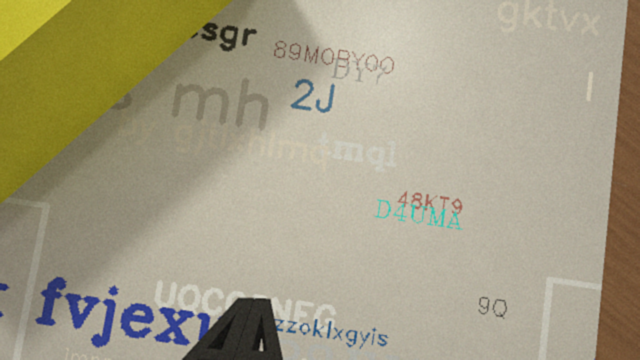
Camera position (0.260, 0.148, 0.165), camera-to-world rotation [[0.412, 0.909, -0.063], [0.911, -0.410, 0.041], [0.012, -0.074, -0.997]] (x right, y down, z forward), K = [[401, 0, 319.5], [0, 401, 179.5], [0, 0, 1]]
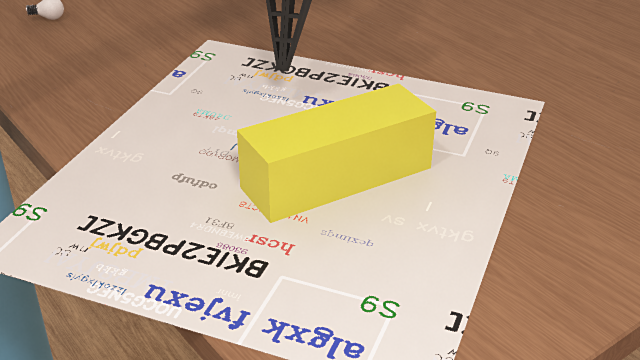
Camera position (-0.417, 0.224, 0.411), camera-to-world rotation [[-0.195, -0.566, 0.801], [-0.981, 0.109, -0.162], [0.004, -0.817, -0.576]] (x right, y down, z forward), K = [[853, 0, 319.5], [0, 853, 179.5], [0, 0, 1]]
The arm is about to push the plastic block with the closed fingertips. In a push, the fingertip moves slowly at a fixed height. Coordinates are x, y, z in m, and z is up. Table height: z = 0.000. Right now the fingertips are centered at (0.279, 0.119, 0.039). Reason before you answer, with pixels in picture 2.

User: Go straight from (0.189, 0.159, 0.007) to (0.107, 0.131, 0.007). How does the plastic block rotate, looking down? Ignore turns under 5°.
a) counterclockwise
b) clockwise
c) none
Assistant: Center of mass: (337, 149)
Path: (254, 157) to (304, 211)
Looking along the push, its line passes 0.051 m right of the center of mass.
Pushing on the right turns it counterclockwise.
Answer: a
